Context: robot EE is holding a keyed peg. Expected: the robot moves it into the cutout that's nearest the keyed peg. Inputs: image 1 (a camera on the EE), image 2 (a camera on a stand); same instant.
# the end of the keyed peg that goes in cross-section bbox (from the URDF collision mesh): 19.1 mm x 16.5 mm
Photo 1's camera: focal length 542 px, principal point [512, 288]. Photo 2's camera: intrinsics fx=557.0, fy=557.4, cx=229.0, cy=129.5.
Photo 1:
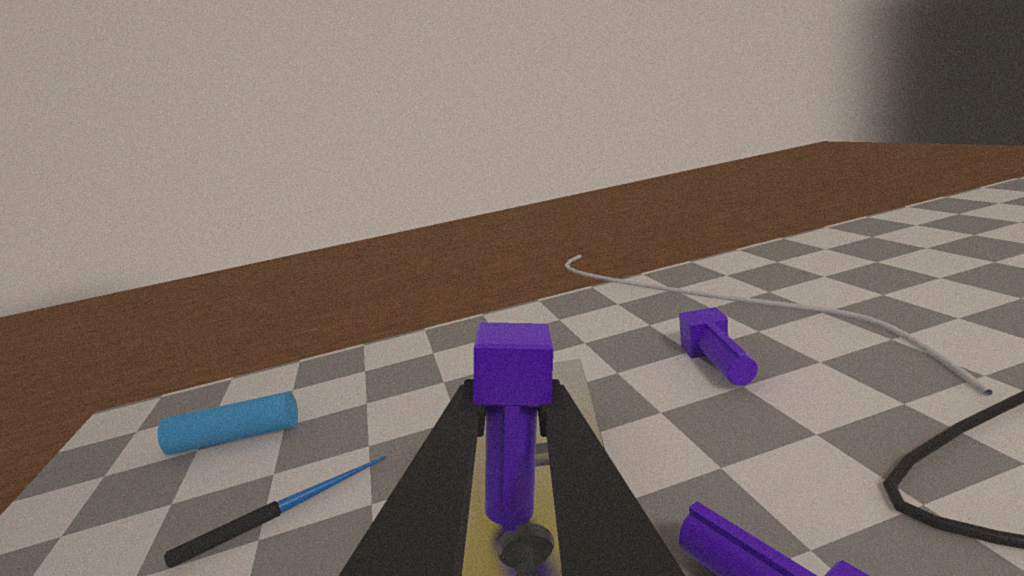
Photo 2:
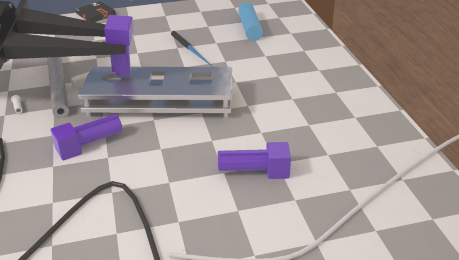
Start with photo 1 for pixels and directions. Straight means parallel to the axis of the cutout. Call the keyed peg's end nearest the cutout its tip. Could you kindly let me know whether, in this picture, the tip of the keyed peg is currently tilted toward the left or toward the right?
The tip is tilted toward the left.

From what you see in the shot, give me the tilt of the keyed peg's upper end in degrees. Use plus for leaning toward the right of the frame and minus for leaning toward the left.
11°

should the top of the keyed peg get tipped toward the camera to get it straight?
yes

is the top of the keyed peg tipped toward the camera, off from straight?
no

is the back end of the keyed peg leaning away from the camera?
yes

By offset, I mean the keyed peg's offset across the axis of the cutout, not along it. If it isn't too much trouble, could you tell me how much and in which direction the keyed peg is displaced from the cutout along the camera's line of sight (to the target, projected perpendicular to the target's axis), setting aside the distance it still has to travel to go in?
10.7 mm away from the camera

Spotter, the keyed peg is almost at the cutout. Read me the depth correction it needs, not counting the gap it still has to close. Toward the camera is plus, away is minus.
+10.7 mm

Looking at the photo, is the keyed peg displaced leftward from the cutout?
Yes

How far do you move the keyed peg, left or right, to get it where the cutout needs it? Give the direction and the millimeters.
3.1 mm right

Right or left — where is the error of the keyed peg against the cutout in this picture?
Left
